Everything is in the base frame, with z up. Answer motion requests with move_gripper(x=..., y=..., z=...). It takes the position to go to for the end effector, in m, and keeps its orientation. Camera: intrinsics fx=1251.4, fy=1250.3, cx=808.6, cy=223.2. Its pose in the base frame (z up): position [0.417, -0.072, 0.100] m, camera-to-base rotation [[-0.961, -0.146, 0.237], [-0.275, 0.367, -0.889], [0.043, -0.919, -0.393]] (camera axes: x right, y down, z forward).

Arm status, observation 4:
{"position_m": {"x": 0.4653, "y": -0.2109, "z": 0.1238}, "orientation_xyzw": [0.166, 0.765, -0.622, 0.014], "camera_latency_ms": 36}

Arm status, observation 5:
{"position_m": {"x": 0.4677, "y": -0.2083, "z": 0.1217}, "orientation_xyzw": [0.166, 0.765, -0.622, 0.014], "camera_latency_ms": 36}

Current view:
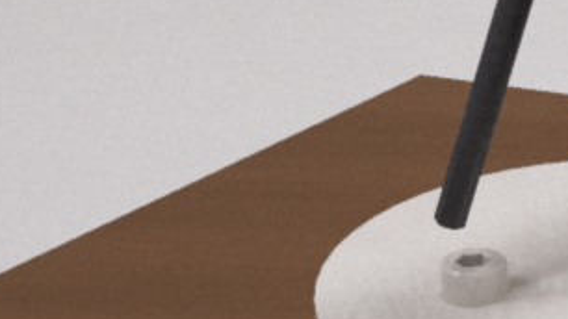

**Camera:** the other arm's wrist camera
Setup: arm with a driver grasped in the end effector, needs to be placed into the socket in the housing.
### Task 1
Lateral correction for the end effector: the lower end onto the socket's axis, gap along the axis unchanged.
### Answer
move_gripper(x=0.4674, y=-0.2125, z=0.1217)
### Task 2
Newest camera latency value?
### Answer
36 ms
